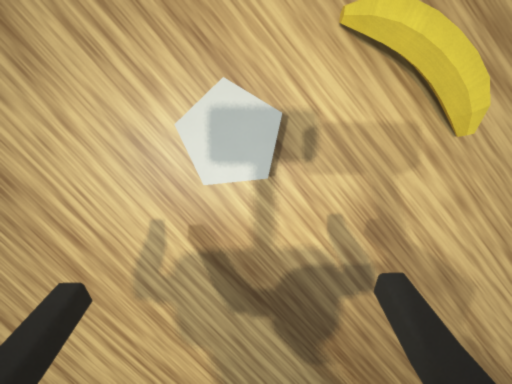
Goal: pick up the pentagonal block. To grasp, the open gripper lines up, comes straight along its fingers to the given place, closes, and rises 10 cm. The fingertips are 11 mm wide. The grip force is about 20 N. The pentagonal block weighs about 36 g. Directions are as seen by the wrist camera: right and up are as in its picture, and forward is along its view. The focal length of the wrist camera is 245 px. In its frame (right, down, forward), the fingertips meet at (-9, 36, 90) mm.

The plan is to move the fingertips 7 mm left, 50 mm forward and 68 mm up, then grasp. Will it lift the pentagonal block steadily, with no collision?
No.
